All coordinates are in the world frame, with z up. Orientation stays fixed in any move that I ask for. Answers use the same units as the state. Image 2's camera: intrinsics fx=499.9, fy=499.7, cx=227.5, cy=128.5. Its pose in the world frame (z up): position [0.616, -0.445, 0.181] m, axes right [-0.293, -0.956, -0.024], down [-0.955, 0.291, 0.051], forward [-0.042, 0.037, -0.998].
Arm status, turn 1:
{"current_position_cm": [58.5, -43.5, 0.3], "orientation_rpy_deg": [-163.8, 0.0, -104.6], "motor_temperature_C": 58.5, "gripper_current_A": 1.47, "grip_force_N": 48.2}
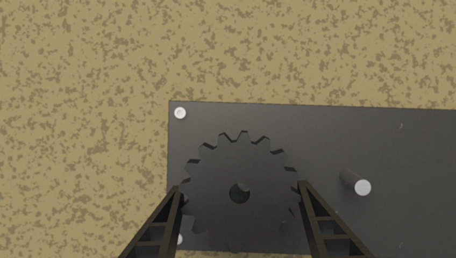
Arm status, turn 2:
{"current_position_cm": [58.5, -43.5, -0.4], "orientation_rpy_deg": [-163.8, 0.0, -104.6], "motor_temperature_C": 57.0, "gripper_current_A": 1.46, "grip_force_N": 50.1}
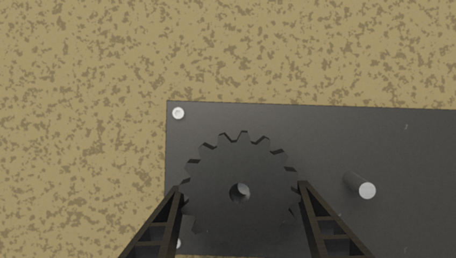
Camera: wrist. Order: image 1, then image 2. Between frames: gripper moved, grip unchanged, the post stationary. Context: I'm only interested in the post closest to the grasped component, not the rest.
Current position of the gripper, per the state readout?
[58.5, -43.5, -0.4]
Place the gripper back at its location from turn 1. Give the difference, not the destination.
[0.0, 0.0, 0.7]
